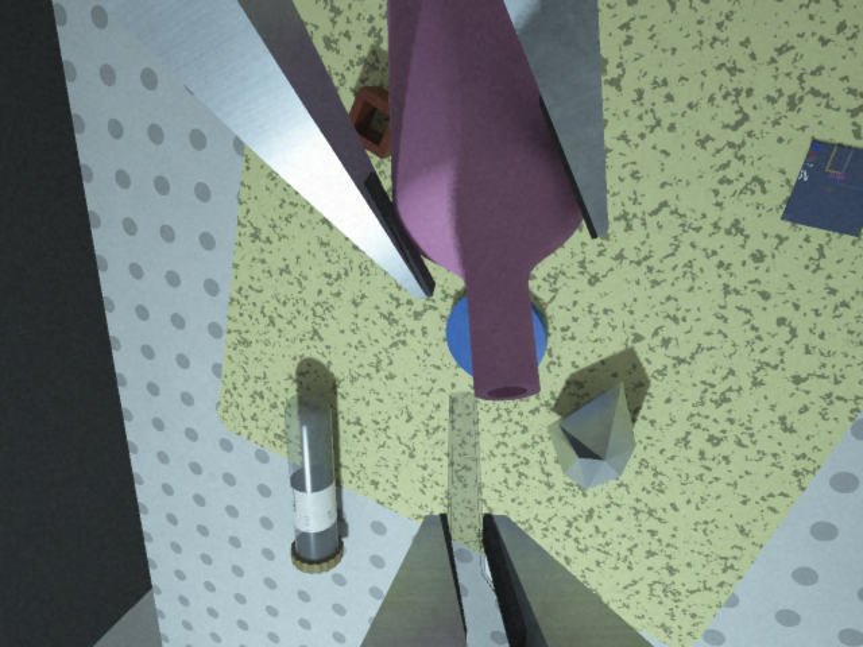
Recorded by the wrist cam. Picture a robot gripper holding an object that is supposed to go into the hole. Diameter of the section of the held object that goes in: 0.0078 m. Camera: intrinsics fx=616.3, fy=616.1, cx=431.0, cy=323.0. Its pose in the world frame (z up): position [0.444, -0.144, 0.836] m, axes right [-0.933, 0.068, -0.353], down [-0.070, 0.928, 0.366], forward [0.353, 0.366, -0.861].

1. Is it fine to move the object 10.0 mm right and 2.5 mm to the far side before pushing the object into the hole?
Not yet. Swing the object's rear end 2 degrees right and 6 degrees to the far side, pivoting on its leading end. Then make that move, and push it straight in.
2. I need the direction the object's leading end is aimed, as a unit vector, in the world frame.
[0.22, -0.66, -0.72]
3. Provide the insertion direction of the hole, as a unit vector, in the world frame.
[0.24, -0.73, -0.64]
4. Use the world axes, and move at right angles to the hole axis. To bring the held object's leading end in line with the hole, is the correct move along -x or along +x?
-x
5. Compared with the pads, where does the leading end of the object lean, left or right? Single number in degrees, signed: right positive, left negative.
+1
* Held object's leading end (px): (463, 396)
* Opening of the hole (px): (507, 392)
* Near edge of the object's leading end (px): (462, 391)
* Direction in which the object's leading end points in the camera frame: [0.01, -0.89, 0.46]
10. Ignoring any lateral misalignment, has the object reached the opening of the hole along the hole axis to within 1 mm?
Yes
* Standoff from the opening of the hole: 0.9 mm
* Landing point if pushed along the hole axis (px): (462, 392)
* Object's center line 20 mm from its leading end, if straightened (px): (469, 487)
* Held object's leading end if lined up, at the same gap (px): (507, 396)
